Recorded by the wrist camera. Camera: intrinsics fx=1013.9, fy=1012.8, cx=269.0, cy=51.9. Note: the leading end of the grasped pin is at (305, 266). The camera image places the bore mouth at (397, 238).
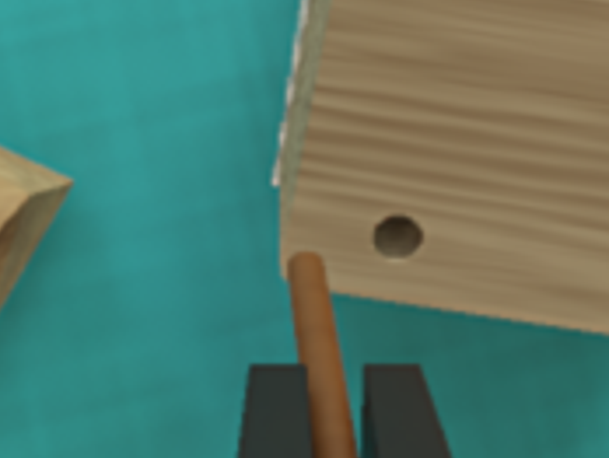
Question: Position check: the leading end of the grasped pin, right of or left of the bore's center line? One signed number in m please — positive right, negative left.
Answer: -0.013
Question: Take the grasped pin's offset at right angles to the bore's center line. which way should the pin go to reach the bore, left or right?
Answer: right
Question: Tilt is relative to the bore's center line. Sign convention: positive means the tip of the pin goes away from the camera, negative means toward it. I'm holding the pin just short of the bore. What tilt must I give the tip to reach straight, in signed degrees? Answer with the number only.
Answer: 9
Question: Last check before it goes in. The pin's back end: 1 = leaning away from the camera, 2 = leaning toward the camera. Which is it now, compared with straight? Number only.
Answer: 1
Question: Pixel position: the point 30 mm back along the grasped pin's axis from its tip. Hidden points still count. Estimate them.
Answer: (331, 436)
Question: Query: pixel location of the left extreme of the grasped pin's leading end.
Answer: (286, 270)
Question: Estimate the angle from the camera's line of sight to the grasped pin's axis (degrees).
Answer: 37°
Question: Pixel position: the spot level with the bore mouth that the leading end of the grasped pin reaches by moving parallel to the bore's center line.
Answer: (303, 238)
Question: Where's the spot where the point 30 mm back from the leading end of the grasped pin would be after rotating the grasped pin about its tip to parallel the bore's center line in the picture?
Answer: (314, 403)
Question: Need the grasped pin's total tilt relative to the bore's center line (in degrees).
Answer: 9°
